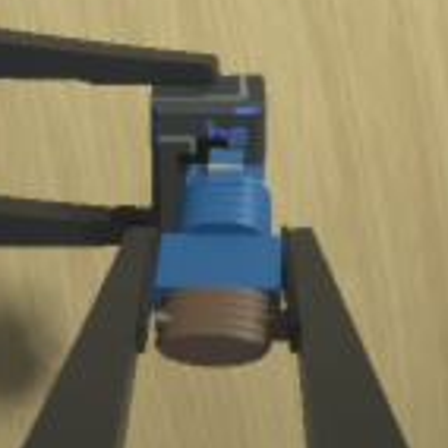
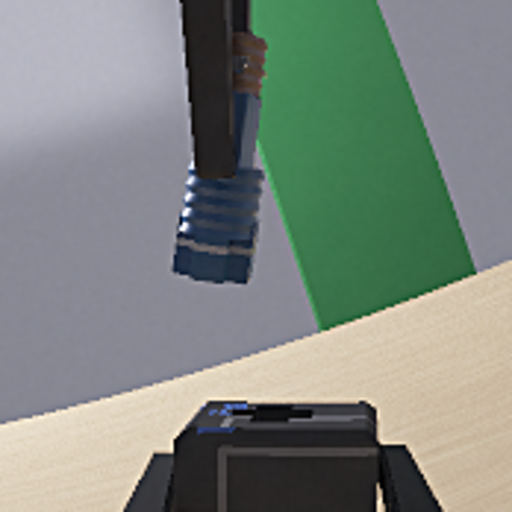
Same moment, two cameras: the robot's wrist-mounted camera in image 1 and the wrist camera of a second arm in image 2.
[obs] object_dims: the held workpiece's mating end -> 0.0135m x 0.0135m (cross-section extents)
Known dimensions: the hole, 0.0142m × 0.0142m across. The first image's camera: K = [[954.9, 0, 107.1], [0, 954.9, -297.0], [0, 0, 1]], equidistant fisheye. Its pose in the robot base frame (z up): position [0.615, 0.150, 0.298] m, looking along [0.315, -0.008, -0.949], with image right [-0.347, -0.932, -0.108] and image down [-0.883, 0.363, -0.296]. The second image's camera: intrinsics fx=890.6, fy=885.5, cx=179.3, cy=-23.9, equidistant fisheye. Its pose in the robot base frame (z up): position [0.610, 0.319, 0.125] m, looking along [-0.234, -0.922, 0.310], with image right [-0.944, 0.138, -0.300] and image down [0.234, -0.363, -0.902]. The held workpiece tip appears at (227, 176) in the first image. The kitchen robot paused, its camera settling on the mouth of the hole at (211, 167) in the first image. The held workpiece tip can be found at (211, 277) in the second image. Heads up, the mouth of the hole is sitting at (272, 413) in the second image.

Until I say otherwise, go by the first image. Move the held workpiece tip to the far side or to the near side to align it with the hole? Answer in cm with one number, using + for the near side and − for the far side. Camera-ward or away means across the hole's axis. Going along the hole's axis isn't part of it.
-1.12
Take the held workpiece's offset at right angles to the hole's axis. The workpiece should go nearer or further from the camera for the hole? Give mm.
Further, 11.2 mm.
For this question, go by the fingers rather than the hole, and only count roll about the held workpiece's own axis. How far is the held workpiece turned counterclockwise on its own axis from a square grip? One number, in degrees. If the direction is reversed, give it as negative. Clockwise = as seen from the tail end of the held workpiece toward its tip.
0
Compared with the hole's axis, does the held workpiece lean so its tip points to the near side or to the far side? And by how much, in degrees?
near side, 9 degrees
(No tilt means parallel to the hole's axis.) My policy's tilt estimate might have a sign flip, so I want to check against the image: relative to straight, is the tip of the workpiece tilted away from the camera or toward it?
The tip is tilted toward the camera.
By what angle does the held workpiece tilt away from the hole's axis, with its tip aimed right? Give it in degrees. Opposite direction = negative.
3
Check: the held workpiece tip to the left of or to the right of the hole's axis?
right
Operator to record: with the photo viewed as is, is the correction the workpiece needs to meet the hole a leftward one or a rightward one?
Leftward
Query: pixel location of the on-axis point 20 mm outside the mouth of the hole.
(209, 215)
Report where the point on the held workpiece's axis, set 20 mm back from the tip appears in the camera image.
(221, 248)
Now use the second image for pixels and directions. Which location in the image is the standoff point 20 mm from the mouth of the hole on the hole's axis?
(272, 303)
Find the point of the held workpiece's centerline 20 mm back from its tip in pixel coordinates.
(227, 168)
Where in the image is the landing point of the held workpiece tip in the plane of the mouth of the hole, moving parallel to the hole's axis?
(211, 408)
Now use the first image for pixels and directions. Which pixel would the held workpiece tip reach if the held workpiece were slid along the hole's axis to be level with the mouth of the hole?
(226, 120)
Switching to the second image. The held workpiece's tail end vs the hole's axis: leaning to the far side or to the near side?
near side
